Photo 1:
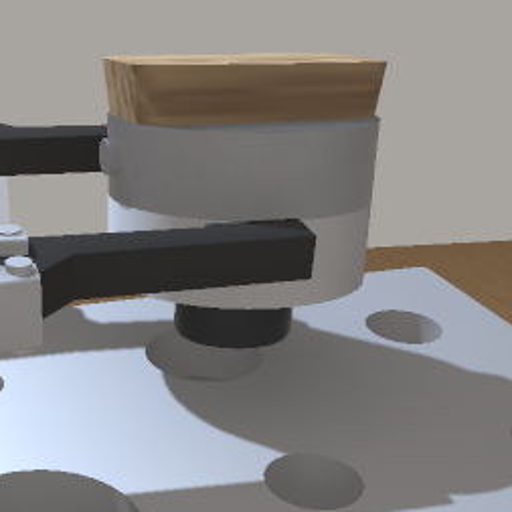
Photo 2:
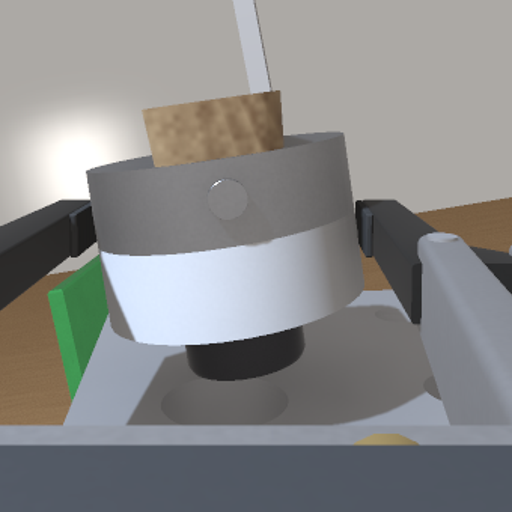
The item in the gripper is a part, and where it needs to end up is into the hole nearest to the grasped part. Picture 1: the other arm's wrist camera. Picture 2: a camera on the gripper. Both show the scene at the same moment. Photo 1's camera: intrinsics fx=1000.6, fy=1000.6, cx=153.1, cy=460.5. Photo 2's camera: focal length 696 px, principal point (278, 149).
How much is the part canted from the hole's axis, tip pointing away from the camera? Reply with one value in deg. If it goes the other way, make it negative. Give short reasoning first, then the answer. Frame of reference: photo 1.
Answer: If it were straight, the part would be seen about 64° from end-on
It's seen about 72° from end-on
Its rear end leans 72 - 64 = 8° further from the camera, so its tip points nearer to the camera
Answer: -8

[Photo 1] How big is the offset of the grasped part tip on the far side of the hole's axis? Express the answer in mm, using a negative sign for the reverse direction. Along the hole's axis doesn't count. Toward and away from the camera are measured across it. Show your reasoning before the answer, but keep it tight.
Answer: Photo 1: tip at (232, 330), hole at (203, 353)
Photo 2: tip at (247, 357), hole at (225, 400)
Let g be the gap along the axis, d the offset away from photo 1's camera, and s the offset to the right in photo 1
s ≈ 6.3 mm
In photo 1 it looks 5.9 mm out along the axis: 0.89 g + 0.46 d - 0.01 s = 5.9
In photo 2 it looks 5.3 mm across the axis (right is positive): -0.92 d + 0.4 s = 5.3
Solving: g = 8.3 mm, d = -3.0 mm
Answer: -3.0

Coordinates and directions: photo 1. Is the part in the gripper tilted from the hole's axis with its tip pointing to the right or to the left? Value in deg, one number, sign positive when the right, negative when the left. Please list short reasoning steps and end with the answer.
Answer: Tip at (232, 330)
50 mm back along its center line: (243, 106)
If it were straight, that would be at (253, 113)
The difference has a component of 10.7 px to the left
At about 4.75 px/mm, that's 10.7 / 4.75 = 2.3 mm
Its rear end leans asin(2.3 / 50) = 3° that way, so its tip points to the right
Answer: 3
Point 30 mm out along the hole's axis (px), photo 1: (213, 235)
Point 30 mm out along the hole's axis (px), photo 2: (224, 269)
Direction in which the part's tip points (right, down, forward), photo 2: [0.14, 0.99, 0.07]
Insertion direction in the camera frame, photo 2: [0.00, 1.00, 0.07]
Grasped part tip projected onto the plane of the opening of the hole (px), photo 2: (247, 391)
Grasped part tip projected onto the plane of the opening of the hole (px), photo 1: (229, 361)
